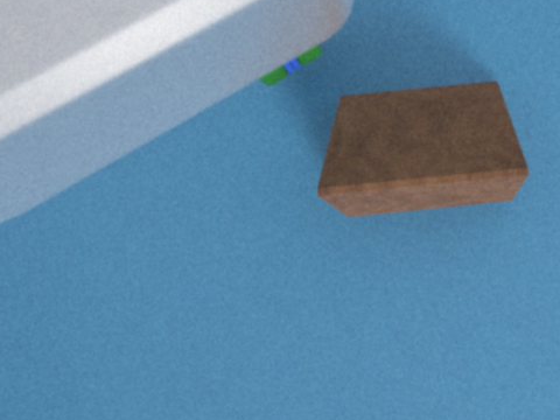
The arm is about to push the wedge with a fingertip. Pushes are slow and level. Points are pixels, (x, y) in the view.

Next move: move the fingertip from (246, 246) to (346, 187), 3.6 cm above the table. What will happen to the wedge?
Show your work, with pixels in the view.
In the view, it goes mostly right.
The center of mass is at (424, 155). Projected to the push's height, it's at (421, 139).
The push's line passes through the center of mass.
Pushing right, through the center of mass, slides it with almost no turn.
Answer: It slides along with almost no turn.
